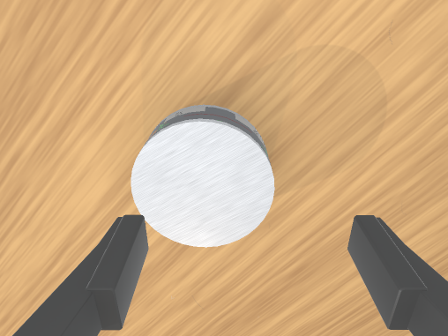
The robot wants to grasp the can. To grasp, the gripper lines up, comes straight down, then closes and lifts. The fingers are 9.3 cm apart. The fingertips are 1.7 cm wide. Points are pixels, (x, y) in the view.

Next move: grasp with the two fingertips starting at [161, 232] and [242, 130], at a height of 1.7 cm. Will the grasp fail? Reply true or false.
true
